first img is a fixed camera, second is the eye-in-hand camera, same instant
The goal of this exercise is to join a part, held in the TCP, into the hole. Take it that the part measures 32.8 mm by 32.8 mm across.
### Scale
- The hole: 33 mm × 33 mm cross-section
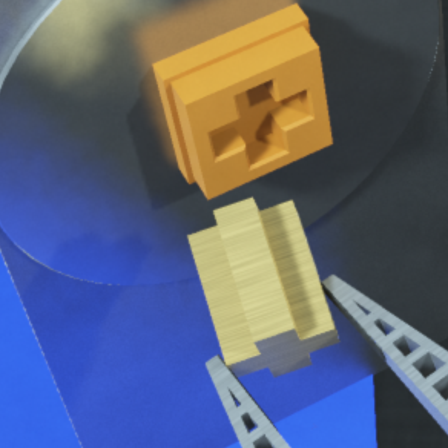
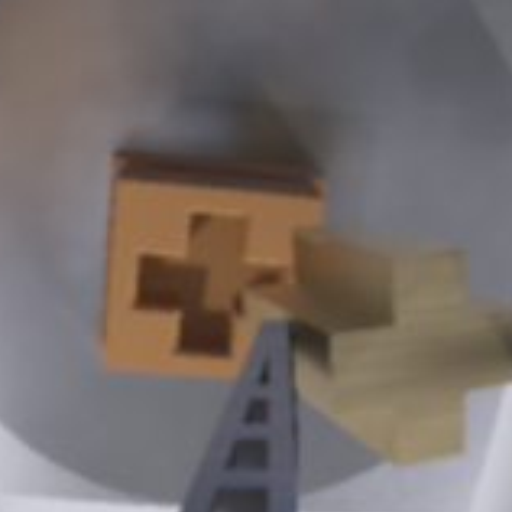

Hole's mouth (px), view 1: (262, 125)
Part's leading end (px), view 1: (243, 225)
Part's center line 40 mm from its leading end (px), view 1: (281, 344)
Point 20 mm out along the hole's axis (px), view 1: (291, 167)
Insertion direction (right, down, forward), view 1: [-0.50, -0.67, 0.54]
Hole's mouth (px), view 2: (210, 286)
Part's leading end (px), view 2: (325, 309)
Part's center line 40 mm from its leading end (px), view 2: (421, 355)
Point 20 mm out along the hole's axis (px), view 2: (214, 323)
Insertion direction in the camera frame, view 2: [-0.10, -0.42, 0.90]
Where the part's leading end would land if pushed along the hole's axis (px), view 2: (306, 261)
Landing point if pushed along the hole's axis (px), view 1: (206, 168)
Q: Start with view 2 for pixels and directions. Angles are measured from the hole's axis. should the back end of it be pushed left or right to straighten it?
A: left
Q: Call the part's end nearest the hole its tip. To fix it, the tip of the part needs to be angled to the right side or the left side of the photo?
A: It needs to be angled to the right side.
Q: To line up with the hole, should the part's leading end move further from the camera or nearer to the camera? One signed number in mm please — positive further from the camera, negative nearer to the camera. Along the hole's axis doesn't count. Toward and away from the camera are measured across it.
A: 0
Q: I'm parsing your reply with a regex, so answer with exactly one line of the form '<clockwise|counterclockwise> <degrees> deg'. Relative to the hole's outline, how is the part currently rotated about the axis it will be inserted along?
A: counterclockwise 8 deg
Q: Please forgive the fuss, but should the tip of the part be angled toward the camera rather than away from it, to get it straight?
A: Yes
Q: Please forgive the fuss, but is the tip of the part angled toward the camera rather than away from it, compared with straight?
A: No
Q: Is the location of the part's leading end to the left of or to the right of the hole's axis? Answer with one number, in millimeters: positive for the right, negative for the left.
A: 22
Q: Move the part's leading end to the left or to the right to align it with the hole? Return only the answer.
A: Left
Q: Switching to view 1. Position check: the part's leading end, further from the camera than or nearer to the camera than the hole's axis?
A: Further
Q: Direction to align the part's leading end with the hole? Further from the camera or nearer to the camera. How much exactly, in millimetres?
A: Nearer, 3 mm
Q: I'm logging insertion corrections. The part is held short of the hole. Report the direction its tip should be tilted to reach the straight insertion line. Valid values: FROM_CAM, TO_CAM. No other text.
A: FROM_CAM
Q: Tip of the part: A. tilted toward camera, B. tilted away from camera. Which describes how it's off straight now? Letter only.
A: A
